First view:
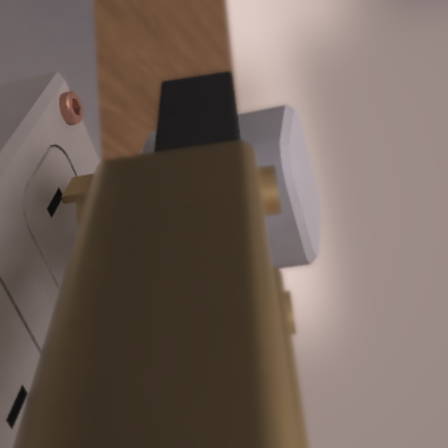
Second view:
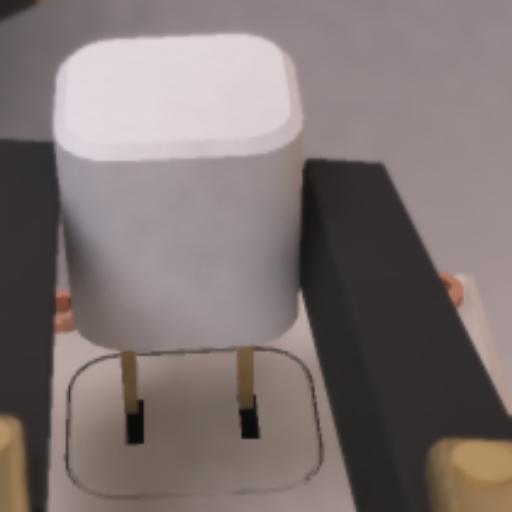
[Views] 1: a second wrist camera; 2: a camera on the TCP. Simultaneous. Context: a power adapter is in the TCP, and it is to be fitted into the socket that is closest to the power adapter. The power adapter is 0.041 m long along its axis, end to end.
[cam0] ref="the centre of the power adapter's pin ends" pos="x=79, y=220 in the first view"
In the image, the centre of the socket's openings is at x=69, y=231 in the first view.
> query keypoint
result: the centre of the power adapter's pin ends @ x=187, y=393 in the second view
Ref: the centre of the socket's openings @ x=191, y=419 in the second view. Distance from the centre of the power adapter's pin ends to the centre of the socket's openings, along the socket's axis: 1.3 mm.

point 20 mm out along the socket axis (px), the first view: x=175, y=213
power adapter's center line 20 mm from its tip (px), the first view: x=185, y=202
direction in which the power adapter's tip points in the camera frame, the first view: [-0.94, 0.15, 0.29]
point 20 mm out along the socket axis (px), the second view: x=185, y=282
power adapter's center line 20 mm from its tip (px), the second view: x=182, y=255
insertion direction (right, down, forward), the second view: [0.06, 0.80, 0.60]
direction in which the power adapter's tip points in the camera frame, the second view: [0.05, 0.80, 0.60]
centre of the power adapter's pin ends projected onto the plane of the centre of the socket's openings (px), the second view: x=188, y=401
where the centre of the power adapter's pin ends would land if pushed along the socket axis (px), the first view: x=73, y=221
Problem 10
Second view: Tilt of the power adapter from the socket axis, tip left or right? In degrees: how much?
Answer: 0°
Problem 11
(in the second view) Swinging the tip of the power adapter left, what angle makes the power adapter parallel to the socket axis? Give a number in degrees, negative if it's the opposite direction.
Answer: 0
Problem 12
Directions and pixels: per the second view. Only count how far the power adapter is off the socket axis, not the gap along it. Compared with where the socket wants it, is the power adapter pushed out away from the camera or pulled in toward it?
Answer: Pushed out
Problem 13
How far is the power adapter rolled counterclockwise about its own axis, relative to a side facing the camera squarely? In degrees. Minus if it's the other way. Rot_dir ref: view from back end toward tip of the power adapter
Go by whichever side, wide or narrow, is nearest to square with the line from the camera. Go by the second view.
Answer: 0
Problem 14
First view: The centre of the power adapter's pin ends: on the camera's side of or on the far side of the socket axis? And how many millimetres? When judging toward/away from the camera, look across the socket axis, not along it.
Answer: 2.2 mm to the far side
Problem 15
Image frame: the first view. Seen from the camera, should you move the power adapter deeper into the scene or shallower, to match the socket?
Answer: Shallower
